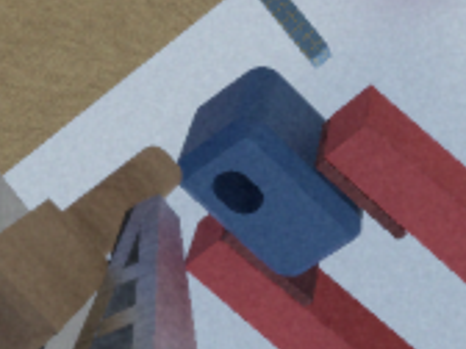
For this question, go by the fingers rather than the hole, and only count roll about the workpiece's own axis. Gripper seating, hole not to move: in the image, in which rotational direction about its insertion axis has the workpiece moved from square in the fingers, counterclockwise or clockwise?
Counterclockwise
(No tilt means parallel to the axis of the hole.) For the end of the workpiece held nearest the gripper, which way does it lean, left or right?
left
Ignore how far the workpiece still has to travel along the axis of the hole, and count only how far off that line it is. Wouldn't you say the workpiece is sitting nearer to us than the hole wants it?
Yes
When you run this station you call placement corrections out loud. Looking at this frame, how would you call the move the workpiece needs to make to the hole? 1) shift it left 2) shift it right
2
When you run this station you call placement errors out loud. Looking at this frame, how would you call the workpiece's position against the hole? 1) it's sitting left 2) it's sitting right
1
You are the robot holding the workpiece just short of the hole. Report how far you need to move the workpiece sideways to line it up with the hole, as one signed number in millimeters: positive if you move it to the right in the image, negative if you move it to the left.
+13.0 mm
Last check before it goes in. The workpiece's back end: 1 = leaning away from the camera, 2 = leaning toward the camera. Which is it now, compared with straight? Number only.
2
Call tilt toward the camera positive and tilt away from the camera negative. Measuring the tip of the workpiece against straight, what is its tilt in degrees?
-18°
